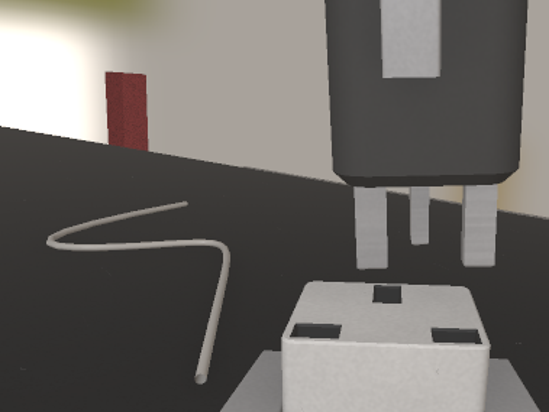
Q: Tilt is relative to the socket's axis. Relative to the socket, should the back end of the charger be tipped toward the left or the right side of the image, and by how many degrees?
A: Toward the right side, 2.7 degrees
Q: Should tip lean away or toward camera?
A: toward
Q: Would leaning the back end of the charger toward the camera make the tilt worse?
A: Yes
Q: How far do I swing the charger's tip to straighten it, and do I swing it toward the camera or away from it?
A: 2.8°, toward the camera
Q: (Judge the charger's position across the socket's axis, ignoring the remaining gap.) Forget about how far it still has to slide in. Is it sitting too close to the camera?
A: No
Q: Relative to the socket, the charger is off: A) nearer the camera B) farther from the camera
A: B
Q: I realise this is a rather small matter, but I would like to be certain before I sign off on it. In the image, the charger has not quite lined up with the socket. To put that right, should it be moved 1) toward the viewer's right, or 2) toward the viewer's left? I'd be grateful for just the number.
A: 2
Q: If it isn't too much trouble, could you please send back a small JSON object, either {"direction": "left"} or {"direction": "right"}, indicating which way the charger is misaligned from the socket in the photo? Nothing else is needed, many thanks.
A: {"direction": "right"}
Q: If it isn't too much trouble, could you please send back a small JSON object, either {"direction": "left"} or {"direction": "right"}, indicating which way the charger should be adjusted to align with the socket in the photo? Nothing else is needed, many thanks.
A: {"direction": "left"}
